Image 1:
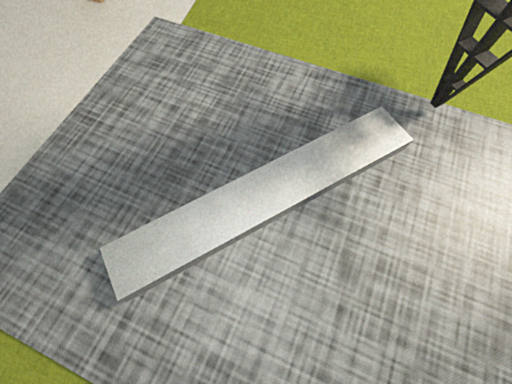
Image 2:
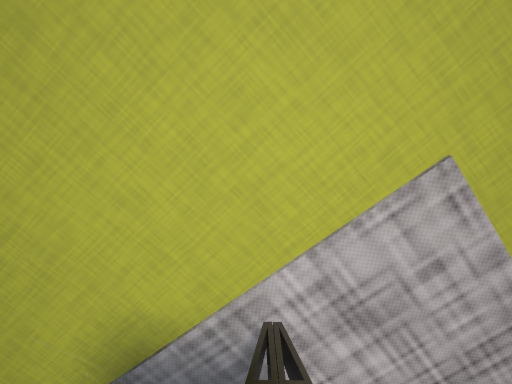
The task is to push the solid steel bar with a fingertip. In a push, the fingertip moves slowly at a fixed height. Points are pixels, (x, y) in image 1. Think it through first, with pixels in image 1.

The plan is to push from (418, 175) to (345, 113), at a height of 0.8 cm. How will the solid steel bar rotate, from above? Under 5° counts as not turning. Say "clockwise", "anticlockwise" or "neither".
Center of mass: (268, 193)
Looking along the push, its line passes 10.4 cm right of the center of mass.
Pushing on the right turns it counterclockwise.
Answer: anticlockwise
